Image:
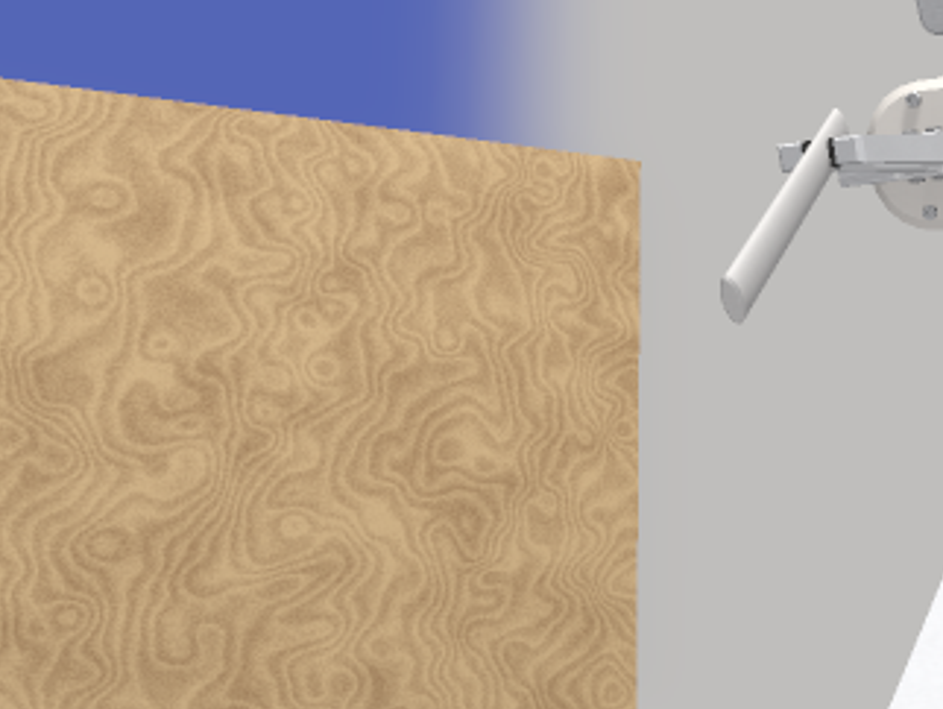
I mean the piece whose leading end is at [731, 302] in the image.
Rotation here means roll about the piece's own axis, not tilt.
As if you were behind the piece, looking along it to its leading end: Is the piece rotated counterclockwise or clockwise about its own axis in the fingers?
Counterclockwise

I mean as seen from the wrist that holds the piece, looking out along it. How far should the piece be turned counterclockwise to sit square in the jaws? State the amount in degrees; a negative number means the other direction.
-9.4
